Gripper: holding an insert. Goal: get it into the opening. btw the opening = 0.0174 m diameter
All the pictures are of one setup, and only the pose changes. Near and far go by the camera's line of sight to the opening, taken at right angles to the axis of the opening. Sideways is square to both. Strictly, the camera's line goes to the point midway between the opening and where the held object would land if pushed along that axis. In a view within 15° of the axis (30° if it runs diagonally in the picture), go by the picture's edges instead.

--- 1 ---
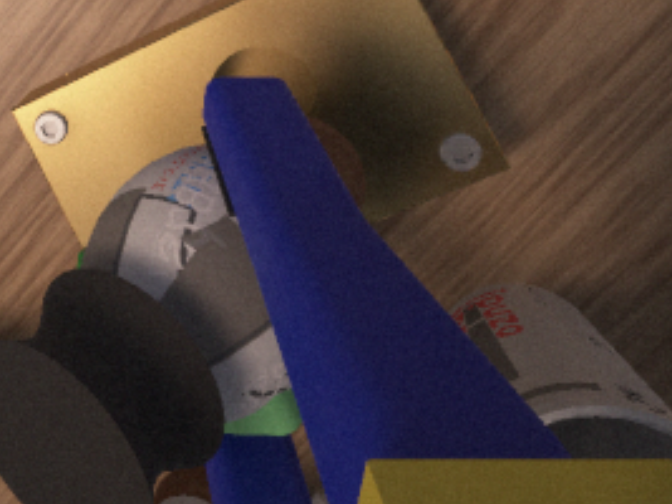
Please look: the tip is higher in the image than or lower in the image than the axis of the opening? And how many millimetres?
lower, 4.0 mm

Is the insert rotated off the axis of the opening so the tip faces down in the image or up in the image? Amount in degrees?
up, 14 degrees

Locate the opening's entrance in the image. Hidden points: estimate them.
(263, 99)

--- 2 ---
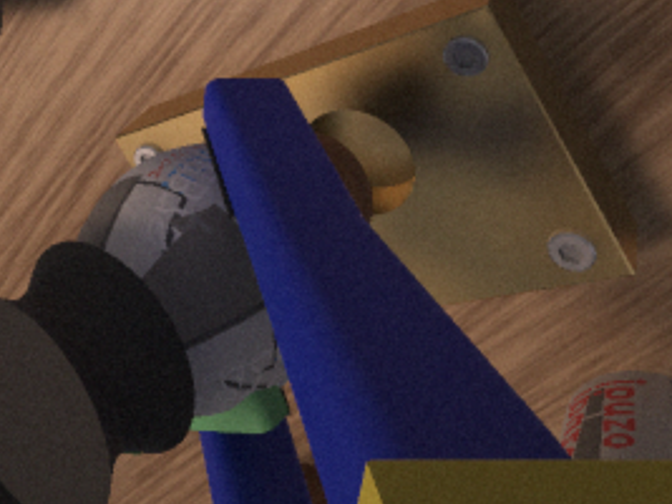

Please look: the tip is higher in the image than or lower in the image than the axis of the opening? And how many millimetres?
higher, 4.8 mm

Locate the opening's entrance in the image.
(355, 162)

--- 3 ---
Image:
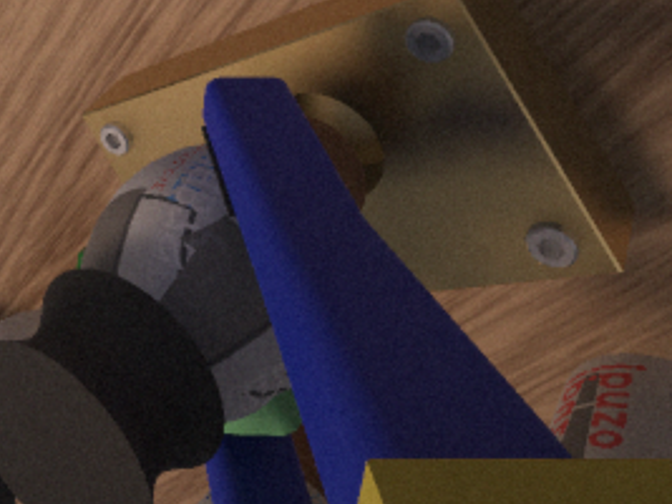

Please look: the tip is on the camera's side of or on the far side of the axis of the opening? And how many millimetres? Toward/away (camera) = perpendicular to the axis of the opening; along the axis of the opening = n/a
camera's side, 0.1 mm

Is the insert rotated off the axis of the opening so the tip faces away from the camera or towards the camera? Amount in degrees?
away, 2 degrees

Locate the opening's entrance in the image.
(321, 147)

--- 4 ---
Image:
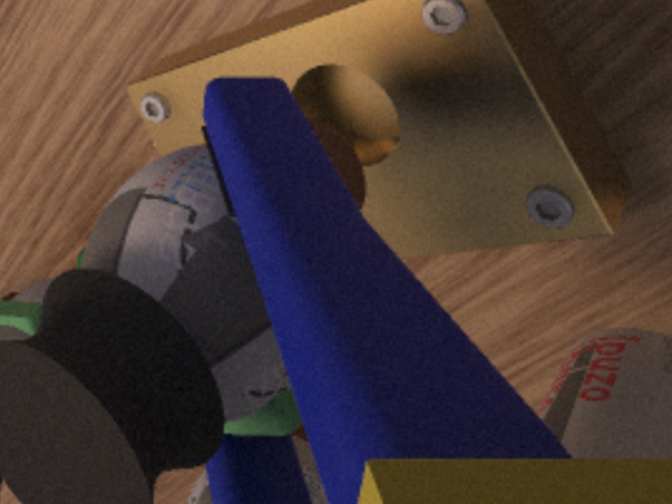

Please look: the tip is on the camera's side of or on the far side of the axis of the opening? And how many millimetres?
camera's side, 3.8 mm

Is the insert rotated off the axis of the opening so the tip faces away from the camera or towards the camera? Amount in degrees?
0 degrees

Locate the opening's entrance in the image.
(343, 116)

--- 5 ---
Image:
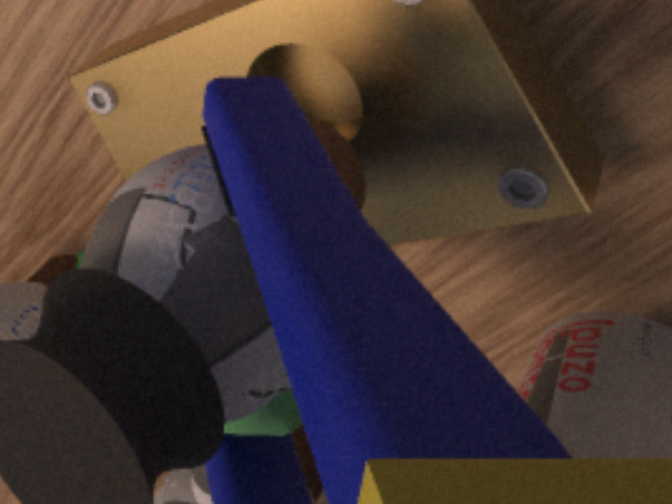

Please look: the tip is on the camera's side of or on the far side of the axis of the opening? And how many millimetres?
far side, 2.6 mm

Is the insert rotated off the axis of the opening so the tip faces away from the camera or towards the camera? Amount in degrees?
towards, 2 degrees

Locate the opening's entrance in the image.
(302, 98)

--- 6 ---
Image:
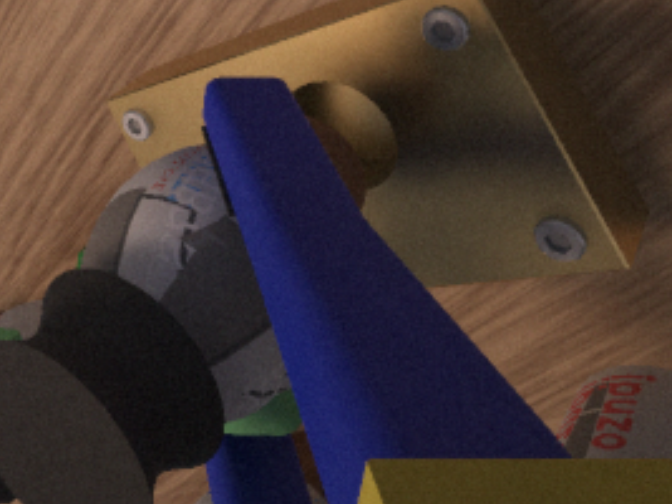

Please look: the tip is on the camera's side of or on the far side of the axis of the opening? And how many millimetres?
0.0 mm

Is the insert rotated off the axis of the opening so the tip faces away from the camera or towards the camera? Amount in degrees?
0 degrees

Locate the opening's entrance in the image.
(336, 136)
